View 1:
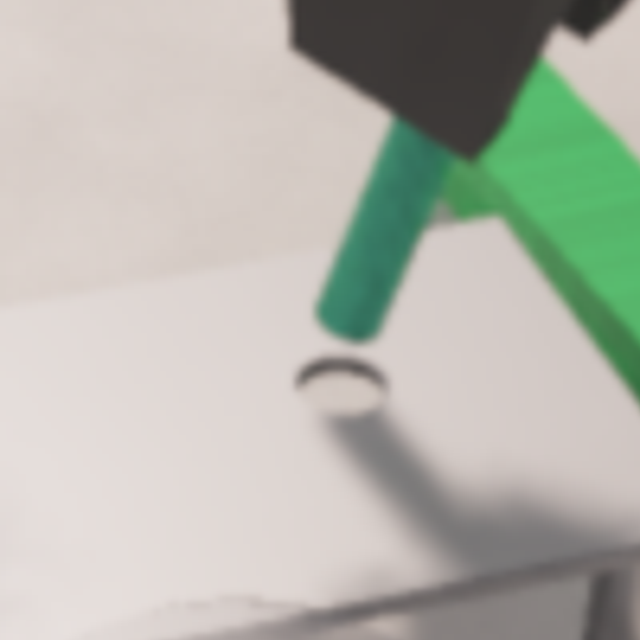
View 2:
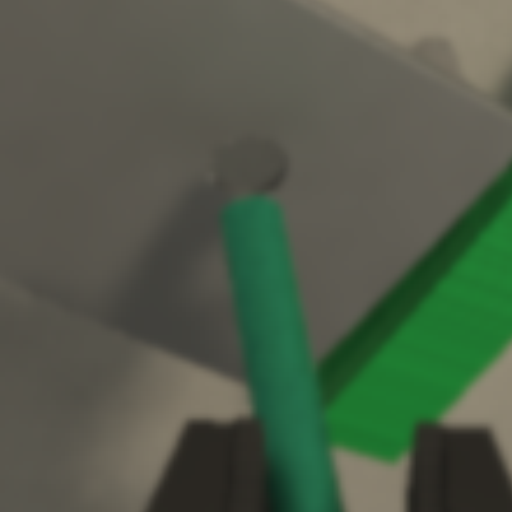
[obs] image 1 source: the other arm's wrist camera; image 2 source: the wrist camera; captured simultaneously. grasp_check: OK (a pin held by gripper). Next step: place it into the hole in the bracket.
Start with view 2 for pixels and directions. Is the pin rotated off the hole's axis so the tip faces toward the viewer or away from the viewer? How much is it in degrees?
14.6° toward
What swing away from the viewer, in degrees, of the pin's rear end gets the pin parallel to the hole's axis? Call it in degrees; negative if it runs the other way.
-14.6
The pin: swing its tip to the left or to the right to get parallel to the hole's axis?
Right
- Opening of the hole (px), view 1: [342, 383]
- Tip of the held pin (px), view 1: [347, 319]
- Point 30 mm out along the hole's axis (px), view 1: [365, 58]
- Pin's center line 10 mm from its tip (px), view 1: [388, 223]
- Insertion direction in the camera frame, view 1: [0.01, 0.79, 0.61]
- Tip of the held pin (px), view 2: [251, 214]
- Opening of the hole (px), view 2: [248, 170]
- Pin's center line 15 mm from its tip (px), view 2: [277, 357]
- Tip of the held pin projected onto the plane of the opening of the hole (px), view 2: [247, 171]
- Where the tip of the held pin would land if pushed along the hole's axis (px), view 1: [342, 385]
